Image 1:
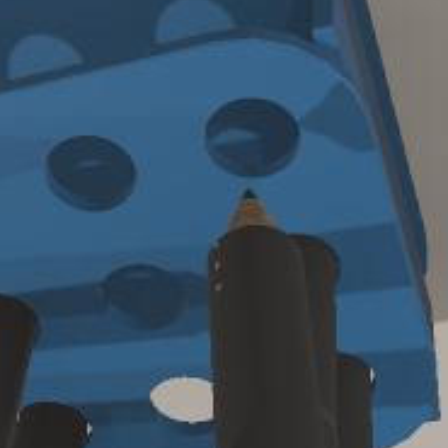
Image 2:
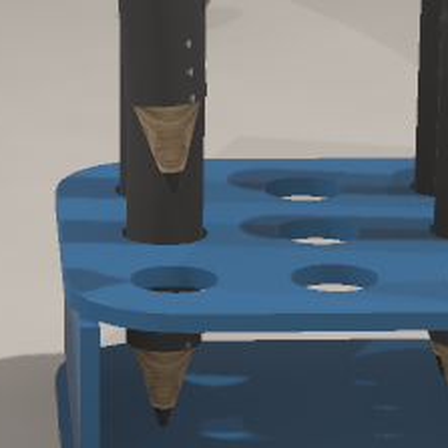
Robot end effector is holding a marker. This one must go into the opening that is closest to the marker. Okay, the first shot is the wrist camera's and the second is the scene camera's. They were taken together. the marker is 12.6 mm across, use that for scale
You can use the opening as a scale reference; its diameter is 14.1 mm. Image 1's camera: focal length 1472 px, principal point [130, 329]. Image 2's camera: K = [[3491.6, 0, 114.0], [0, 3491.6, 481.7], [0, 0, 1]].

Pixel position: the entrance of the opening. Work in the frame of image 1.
[252, 138]
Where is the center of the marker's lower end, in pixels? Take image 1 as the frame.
[248, 192]
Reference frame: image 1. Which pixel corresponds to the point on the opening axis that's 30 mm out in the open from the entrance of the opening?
[243, 268]
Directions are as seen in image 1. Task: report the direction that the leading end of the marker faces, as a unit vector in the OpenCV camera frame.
[0.01, -0.67, 0.74]
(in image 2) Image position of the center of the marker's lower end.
[173, 193]
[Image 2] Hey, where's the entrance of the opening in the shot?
[174, 279]
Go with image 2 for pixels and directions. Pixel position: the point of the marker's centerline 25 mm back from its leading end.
[161, 34]
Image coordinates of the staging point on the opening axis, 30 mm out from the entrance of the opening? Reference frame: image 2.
[176, 92]
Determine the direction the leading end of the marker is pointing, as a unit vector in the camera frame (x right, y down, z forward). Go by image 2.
[0.08, 0.94, 0.32]
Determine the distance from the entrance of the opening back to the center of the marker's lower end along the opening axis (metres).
0.0141 m
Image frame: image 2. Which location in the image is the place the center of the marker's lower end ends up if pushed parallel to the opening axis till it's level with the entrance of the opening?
[172, 280]
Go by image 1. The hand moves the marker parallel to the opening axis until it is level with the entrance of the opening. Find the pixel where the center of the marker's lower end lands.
[252, 135]
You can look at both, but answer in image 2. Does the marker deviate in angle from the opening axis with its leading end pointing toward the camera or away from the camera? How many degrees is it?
toward, 2°
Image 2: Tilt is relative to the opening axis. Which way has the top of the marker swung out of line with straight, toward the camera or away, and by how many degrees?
Away from the camera, 2°
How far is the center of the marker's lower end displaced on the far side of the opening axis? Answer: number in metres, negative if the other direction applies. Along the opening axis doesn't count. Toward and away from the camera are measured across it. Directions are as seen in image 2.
-0.0006
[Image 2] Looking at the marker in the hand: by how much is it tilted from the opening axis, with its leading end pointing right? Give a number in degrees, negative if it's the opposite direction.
+5
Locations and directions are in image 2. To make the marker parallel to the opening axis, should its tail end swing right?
yes
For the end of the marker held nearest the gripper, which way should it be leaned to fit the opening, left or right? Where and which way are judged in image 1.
left
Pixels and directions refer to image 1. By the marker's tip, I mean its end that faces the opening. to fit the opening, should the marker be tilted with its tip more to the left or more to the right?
right
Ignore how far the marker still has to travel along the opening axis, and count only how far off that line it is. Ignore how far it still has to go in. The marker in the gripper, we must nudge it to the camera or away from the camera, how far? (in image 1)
Away from the camera, 0.7 mm.
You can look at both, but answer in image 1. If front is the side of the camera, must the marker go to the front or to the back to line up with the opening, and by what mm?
To the back, 0.7 mm.
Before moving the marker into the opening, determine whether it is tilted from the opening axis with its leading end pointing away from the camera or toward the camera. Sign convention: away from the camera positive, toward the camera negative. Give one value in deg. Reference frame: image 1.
-1
